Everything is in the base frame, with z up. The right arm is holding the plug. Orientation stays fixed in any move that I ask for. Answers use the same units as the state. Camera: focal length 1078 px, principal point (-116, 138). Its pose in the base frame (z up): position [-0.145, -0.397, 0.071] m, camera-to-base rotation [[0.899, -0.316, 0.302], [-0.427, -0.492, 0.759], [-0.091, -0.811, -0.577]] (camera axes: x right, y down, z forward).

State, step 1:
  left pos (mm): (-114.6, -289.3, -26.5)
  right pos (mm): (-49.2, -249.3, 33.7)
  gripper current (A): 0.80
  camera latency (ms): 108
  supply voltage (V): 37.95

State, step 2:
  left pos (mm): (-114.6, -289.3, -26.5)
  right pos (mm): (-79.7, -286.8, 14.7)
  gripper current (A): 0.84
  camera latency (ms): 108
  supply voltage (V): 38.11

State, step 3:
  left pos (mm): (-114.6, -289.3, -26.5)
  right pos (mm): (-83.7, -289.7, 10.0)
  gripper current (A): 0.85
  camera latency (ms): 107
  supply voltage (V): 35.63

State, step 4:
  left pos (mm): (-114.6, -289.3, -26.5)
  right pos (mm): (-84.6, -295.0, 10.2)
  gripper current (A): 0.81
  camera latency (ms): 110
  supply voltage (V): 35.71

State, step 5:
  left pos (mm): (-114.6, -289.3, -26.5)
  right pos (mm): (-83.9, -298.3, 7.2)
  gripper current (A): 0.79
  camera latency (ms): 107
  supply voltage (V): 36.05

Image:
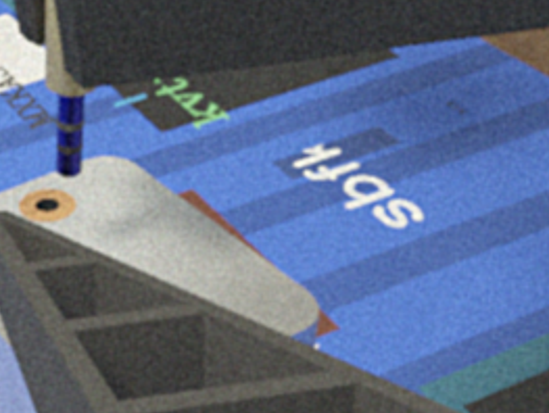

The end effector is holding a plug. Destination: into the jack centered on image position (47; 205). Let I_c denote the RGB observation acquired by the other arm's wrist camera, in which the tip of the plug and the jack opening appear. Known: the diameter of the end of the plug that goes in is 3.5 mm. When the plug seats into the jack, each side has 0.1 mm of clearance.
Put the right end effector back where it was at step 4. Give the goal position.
(-84.6, -295.0, 10.2)
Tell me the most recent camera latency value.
107 ms
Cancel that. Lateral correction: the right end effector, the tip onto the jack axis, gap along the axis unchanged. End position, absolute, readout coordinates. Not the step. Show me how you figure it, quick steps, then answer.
Now at (-83.9, -298.3, 7.2)
Move by (2.7, 10.5, -0.8)
x: -83.9 + 2.7 = -81.2
y: -298.3 + 10.5 = -287.8
z: 7.2 - 0.8 = 6.4
So: (-81.2, -287.8, 6.4)
